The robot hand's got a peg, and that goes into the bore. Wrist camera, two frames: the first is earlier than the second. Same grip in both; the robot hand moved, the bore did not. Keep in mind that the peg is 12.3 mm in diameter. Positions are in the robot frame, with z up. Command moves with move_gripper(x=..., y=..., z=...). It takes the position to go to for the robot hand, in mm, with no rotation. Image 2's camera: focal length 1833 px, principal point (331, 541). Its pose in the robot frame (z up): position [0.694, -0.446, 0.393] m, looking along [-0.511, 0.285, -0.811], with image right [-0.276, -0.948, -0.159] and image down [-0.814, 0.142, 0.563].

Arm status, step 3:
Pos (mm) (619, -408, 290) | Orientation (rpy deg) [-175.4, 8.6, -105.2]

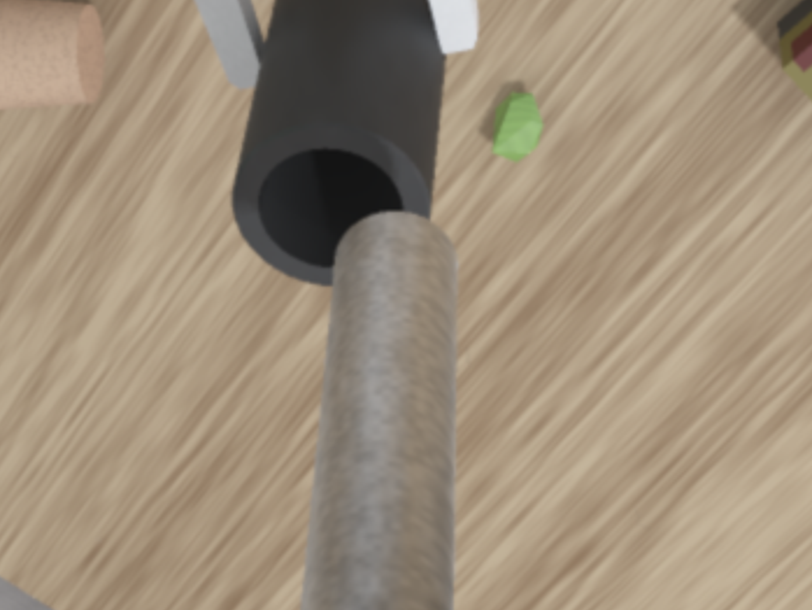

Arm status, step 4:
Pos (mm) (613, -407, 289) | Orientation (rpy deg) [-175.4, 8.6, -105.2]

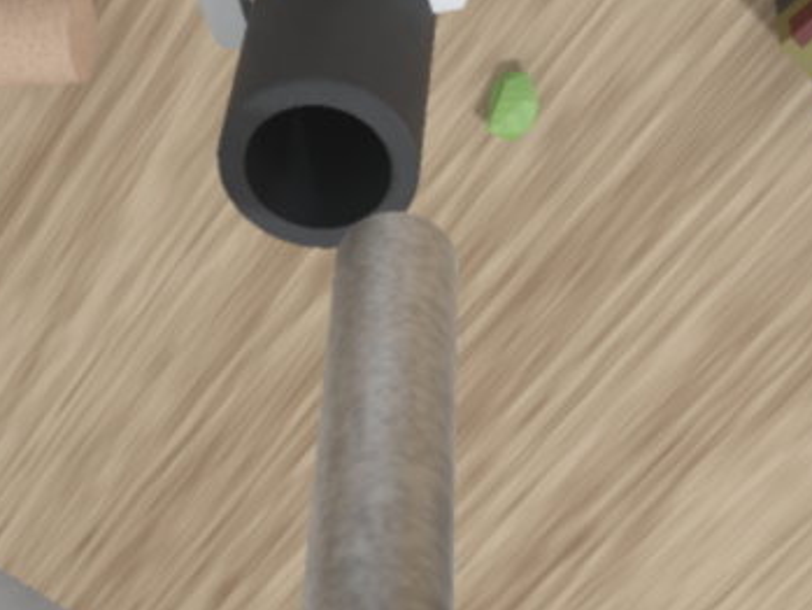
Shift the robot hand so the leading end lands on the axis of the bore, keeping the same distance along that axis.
move_gripper(x=616, y=-398, z=290)

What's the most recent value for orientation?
[-175.4, 8.6, -105.2]

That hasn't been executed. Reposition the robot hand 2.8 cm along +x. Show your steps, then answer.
Now at (613, -407, 289)
Move by (28, 0, 0)
x: 613 + 28 = 641
y: -407 + 0 = -407
z: 289 + 0 = 289
So: move_gripper(x=641, y=-407, z=289)
